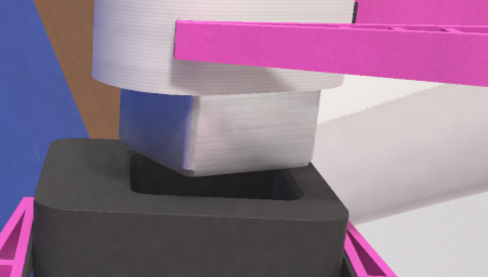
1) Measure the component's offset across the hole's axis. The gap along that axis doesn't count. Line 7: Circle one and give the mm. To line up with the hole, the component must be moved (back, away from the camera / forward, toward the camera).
Back, away from the camera, 4 mm
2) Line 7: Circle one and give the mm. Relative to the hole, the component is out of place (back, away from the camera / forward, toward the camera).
Forward, toward the camera, 4 mm
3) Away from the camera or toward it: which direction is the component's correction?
Away from the camera.
